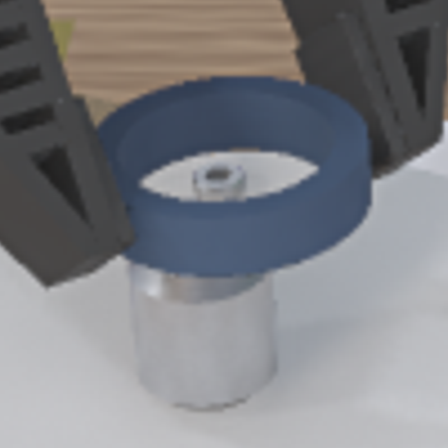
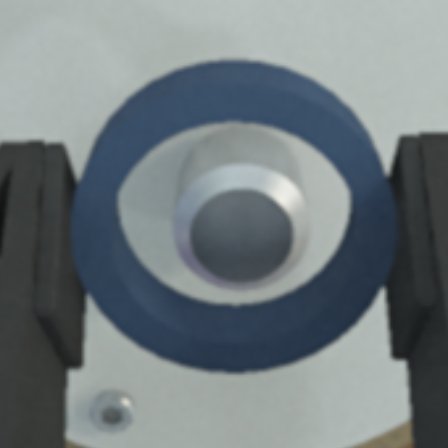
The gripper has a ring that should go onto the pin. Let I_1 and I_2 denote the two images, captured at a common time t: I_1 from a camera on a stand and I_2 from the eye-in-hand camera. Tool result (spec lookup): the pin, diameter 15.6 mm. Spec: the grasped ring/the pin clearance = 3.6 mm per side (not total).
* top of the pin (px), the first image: (198, 247)
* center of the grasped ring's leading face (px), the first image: (231, 204)
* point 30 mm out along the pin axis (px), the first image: (179, 10)
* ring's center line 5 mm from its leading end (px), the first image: (227, 164)
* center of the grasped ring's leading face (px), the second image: (234, 204)
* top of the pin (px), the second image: (241, 236)
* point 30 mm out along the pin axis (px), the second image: (245, 386)
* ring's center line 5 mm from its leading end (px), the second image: (234, 227)
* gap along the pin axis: 9.8 mm
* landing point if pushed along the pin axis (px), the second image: (234, 169)
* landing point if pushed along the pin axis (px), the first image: (237, 280)
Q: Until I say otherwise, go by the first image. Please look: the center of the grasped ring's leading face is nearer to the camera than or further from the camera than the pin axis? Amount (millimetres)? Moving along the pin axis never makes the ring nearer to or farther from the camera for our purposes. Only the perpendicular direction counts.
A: 6.9 mm nearer
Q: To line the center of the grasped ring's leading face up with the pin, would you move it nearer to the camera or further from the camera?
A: further
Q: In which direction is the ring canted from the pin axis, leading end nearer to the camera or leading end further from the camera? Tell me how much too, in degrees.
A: 3 deg nearer
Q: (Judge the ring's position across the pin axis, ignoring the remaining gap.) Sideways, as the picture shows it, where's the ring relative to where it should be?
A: Too far right
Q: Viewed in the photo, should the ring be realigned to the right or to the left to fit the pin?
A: Left
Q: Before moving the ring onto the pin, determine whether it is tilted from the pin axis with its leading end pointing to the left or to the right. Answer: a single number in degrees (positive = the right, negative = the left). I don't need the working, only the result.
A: 1
